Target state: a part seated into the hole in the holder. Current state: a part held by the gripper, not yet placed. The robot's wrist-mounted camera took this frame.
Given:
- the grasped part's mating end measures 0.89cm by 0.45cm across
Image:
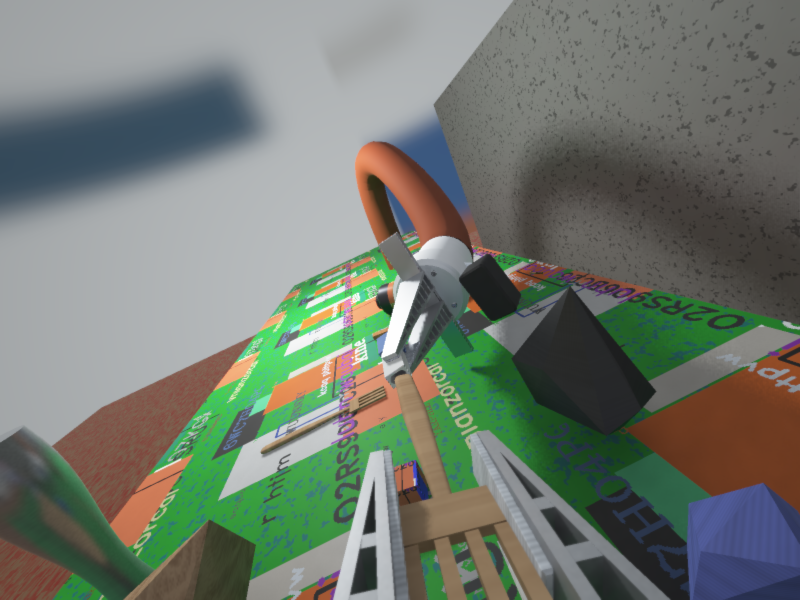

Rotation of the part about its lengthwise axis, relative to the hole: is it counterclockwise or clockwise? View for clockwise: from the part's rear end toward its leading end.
clockwise

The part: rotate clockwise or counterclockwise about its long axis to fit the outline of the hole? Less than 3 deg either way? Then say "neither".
counterclockwise

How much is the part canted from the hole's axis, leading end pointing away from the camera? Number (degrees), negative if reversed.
11

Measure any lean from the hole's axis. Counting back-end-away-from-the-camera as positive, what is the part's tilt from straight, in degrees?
-11 degrees

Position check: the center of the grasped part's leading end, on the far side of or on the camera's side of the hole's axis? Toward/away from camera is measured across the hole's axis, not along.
camera's side

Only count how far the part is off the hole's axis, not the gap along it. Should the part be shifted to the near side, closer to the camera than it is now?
No

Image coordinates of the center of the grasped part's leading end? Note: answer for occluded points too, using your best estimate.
[402, 377]

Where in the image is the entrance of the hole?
[398, 377]

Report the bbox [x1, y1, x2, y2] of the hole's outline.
[390, 370, 406, 384]

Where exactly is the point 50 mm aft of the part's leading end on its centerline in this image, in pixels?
[415, 415]

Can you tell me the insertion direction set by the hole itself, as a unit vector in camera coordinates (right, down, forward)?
[-0.11, -0.20, 0.97]

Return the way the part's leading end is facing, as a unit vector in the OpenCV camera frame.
[-0.08, -0.02, 1.00]

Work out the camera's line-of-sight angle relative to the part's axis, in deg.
16 deg

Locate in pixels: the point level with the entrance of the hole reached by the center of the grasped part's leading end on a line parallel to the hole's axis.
[398, 362]

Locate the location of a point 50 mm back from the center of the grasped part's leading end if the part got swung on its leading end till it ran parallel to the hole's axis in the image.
[419, 440]
